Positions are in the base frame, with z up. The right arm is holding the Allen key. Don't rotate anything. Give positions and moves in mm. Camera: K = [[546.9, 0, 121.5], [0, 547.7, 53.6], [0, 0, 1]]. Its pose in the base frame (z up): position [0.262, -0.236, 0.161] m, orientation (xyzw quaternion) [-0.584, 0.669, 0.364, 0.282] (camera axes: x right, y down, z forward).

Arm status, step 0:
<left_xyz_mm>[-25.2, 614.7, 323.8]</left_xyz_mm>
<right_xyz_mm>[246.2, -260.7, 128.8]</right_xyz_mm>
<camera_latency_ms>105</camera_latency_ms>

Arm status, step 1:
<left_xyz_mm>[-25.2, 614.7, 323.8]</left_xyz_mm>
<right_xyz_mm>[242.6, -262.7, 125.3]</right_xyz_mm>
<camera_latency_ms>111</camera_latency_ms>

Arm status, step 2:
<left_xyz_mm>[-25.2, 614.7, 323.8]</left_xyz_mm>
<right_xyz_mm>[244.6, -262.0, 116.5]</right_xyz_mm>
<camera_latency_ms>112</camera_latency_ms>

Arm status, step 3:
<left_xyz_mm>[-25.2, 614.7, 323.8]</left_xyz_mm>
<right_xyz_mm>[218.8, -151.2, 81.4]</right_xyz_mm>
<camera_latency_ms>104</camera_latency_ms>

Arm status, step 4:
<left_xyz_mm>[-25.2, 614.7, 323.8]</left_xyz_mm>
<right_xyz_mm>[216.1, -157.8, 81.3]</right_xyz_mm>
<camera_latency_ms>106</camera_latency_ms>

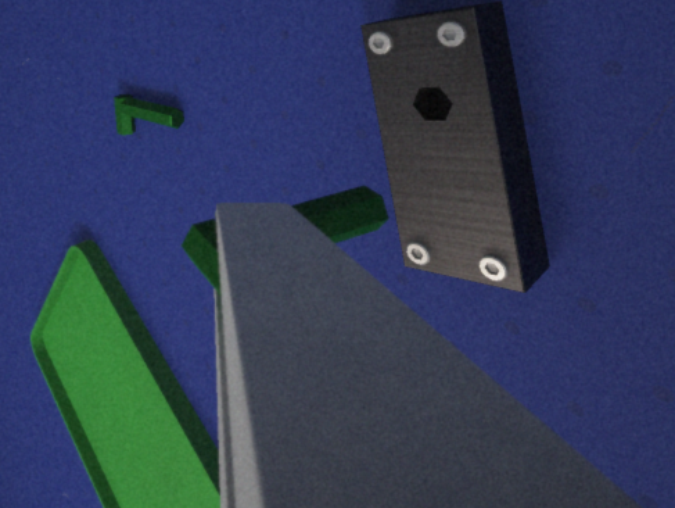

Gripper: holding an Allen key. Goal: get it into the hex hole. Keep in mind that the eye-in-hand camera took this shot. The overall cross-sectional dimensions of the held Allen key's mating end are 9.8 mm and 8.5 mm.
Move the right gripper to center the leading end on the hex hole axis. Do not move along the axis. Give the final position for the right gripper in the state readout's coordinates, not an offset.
[231.7, -156.4, 81.3]
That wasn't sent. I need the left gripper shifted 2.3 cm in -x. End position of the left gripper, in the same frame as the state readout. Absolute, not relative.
[-48.2, 614.7, 323.8]
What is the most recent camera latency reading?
106 ms
